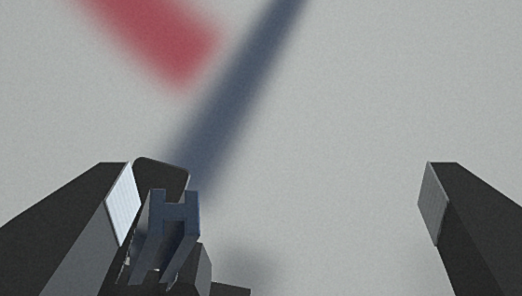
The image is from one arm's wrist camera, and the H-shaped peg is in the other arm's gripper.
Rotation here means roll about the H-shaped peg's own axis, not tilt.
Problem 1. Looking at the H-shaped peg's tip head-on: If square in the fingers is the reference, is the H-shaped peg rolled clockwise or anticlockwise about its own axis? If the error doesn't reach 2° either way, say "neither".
Anticlockwise
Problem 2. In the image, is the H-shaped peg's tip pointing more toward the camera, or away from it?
Toward
